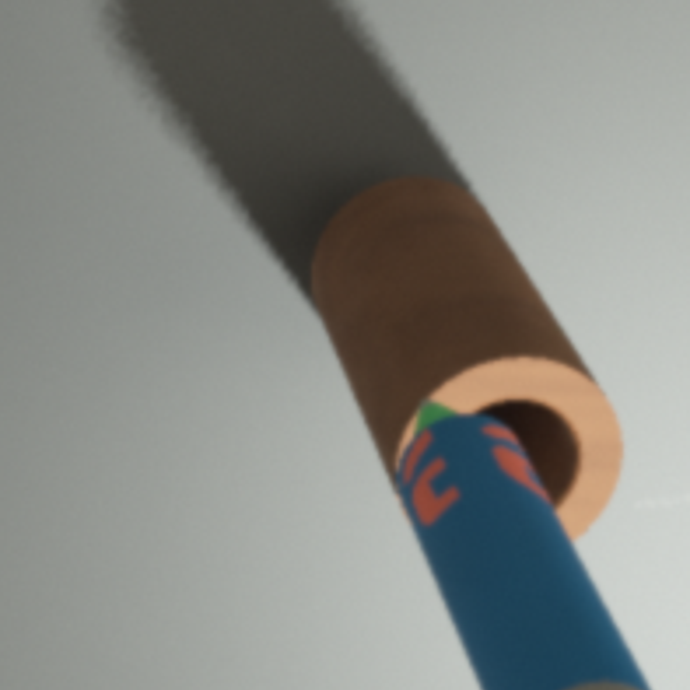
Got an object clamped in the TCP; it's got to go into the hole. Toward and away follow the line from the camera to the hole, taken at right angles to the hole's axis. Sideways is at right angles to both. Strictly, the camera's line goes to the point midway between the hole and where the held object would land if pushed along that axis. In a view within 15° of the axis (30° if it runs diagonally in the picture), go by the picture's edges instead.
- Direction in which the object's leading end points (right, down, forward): [-0.01, -0.52, 0.85]

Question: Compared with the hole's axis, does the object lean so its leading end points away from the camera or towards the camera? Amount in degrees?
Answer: 0°
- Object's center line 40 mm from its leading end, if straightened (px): (543, 646)
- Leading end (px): (426, 403)

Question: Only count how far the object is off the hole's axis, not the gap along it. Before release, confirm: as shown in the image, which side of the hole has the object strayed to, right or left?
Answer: Left

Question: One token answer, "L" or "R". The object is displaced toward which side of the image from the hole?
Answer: L
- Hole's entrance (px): (509, 465)
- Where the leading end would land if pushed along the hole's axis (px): (393, 336)

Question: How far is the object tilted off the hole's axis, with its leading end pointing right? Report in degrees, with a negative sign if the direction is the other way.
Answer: 0
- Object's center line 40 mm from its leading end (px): (543, 648)

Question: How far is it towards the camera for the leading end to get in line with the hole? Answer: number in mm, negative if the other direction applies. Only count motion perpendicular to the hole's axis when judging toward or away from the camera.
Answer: -15
